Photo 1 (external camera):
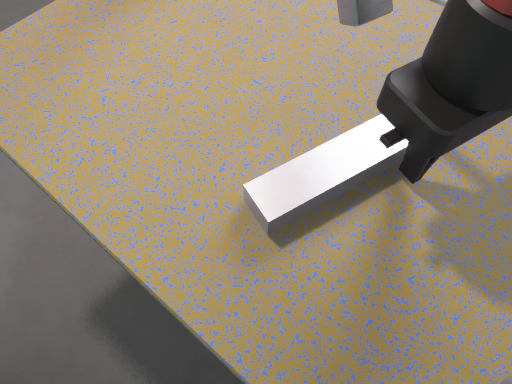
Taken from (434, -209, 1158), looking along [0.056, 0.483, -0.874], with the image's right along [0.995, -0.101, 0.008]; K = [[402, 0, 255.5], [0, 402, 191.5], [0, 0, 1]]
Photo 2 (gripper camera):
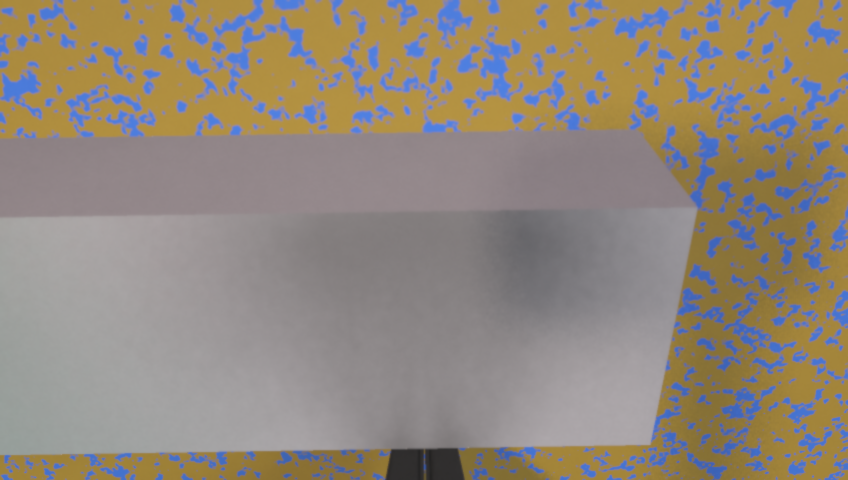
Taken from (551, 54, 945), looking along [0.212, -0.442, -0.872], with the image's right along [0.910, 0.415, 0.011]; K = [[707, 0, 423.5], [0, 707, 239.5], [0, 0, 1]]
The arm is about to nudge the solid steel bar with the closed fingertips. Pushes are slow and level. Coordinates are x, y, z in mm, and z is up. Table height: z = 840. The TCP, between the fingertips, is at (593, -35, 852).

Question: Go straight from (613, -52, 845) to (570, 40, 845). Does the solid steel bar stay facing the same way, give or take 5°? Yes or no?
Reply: No
